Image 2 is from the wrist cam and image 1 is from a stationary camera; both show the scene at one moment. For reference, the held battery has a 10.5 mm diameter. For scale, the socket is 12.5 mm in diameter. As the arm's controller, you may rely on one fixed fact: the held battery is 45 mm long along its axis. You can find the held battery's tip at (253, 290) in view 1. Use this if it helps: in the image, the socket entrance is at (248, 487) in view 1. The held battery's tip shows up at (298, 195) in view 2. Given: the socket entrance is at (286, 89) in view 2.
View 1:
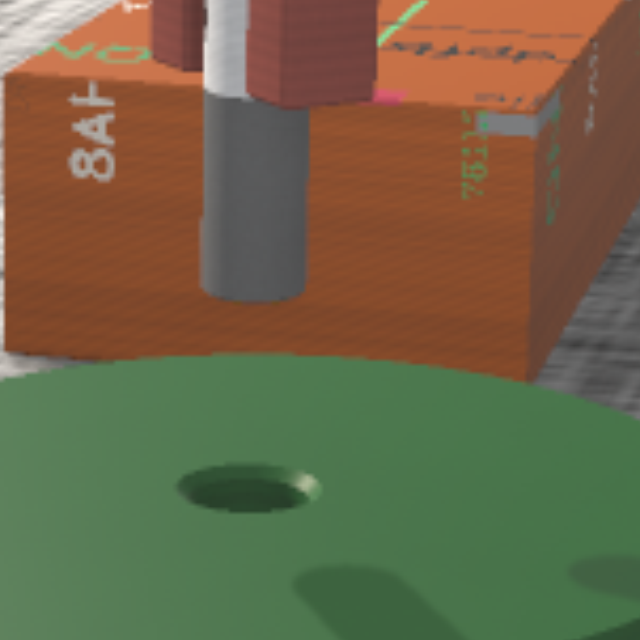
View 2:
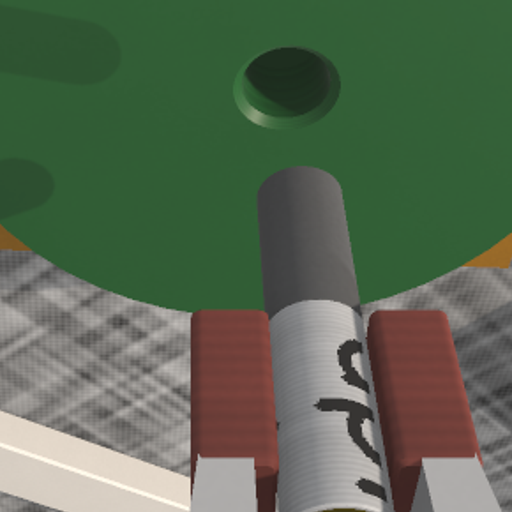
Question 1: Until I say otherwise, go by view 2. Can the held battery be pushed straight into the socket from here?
Yes. It's lined up and straight, so slide it straight in.
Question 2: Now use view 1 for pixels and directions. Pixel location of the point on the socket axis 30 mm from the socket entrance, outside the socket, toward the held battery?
(252, 204)
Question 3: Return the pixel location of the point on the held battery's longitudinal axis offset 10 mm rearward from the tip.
(255, 194)
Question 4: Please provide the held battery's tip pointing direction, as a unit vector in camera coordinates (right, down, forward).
[-0.04, 0.96, 0.27]
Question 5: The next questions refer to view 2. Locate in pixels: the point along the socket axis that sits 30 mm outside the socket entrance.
(305, 247)
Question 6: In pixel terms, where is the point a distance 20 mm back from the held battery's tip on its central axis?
(314, 324)
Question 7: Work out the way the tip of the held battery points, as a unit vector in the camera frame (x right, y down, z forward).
[0.00, -0.62, 0.79]
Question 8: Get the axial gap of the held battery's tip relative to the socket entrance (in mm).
21.0
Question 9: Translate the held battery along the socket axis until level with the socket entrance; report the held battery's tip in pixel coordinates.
(286, 90)
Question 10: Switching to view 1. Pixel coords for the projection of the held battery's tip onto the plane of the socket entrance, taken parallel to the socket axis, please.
(250, 487)
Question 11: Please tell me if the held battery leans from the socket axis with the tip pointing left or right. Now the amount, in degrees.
0°
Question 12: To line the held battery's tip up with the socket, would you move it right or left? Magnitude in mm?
0.2 mm left
